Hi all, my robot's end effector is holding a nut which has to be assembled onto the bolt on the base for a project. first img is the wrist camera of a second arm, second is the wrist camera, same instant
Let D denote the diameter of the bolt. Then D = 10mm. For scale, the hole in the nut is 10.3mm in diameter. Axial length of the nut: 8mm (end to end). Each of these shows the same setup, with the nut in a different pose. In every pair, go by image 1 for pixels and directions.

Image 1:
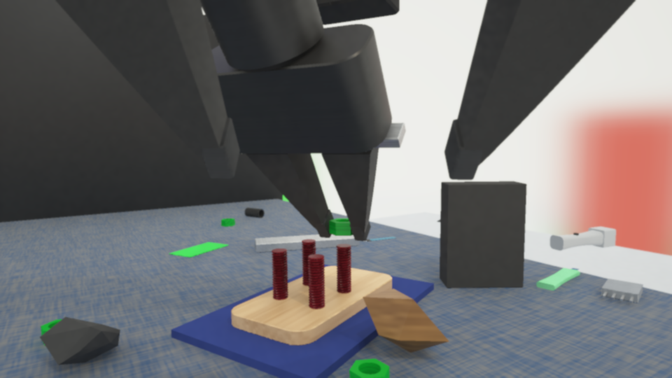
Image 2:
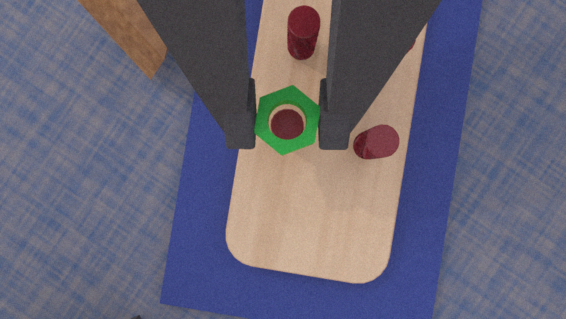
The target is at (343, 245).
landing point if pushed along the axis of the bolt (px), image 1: (343, 245)

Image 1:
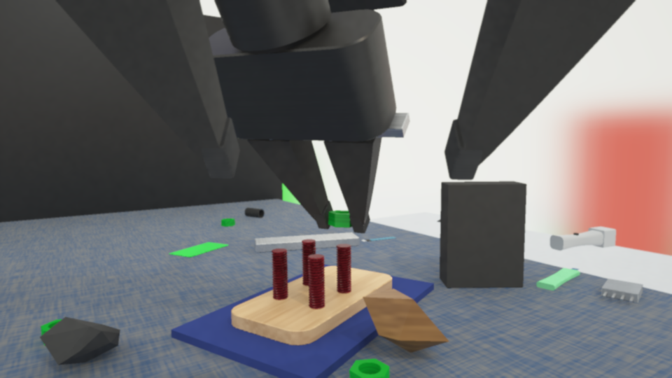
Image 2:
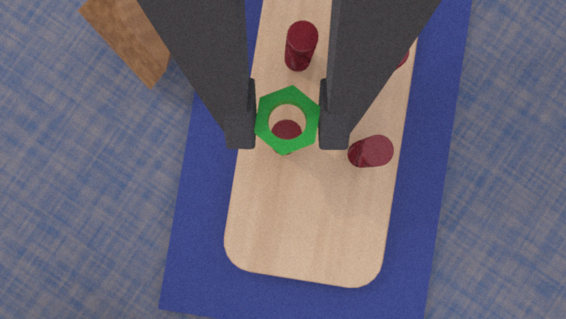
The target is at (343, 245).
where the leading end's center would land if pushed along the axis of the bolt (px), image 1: (342, 246)

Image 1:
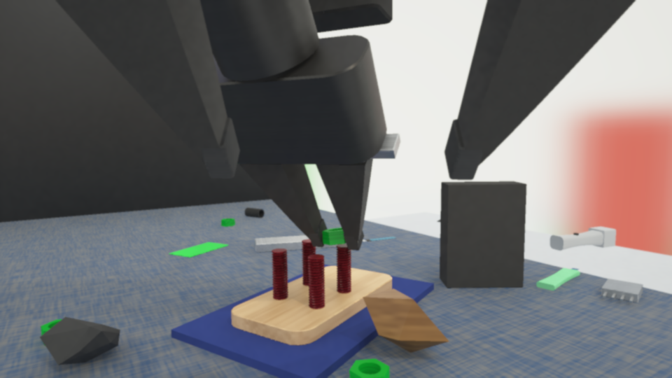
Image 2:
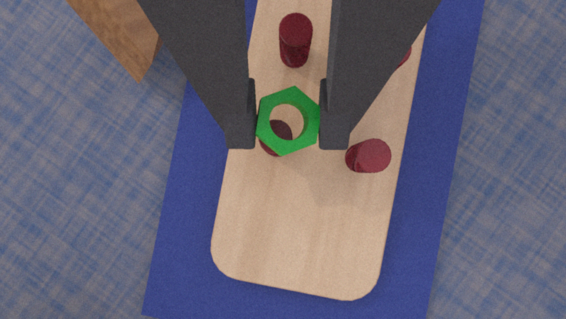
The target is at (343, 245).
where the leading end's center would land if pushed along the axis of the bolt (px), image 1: (337, 246)

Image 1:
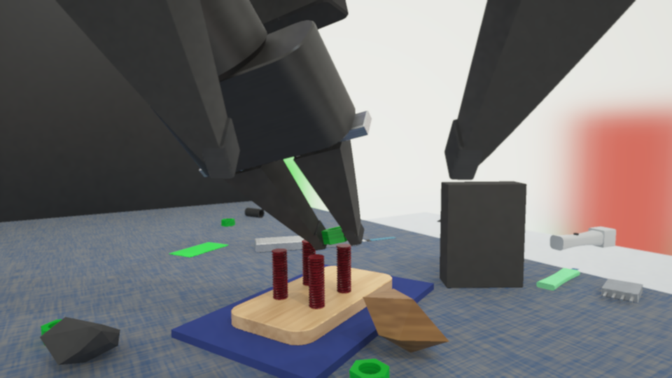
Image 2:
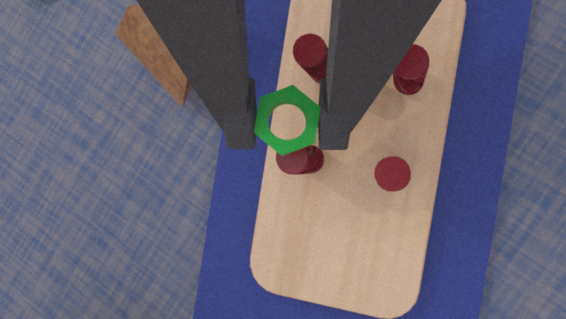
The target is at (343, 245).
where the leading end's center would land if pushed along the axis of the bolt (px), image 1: (338, 248)

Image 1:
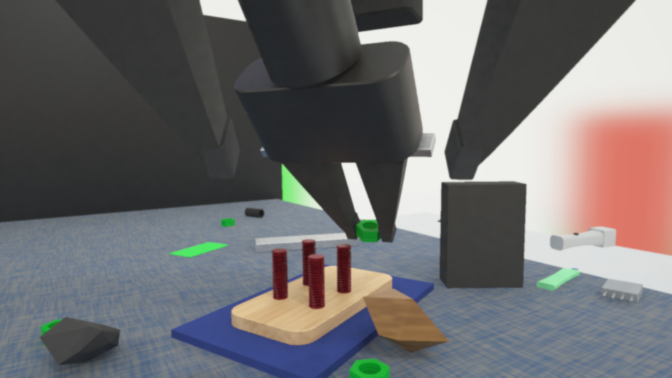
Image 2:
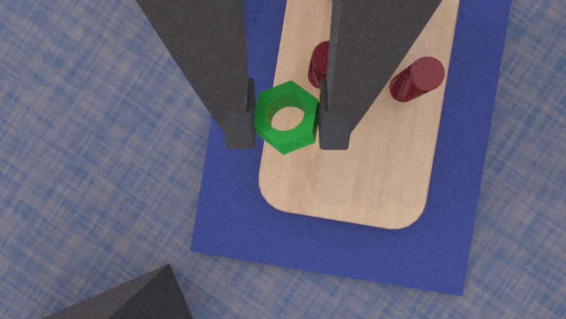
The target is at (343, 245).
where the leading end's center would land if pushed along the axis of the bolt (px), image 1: (369, 240)

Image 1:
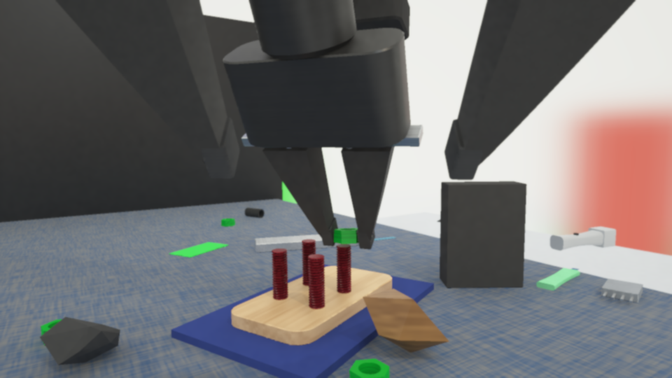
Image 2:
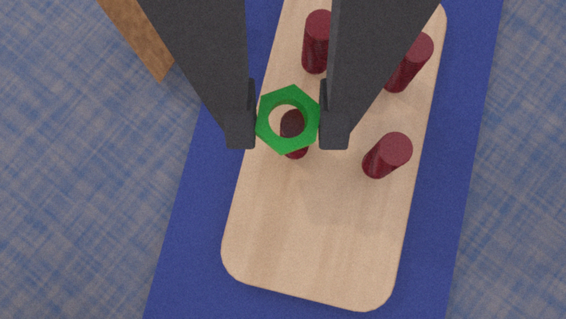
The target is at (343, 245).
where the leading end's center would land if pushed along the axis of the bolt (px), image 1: (348, 245)
